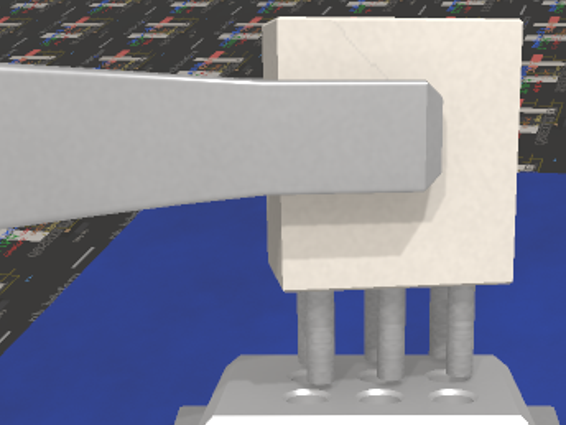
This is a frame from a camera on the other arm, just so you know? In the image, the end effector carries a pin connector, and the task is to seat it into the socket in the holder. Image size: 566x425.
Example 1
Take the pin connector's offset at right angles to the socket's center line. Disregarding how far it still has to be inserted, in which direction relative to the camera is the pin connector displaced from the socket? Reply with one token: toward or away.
away
